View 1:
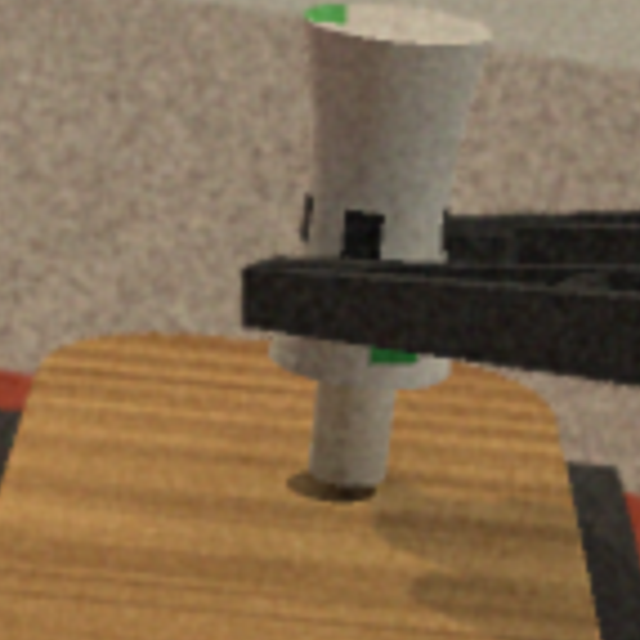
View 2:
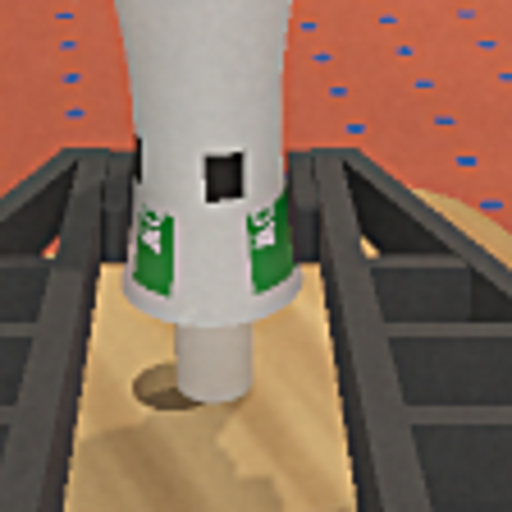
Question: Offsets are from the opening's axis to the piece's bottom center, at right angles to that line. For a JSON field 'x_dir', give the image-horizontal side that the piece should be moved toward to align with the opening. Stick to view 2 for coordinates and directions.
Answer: left
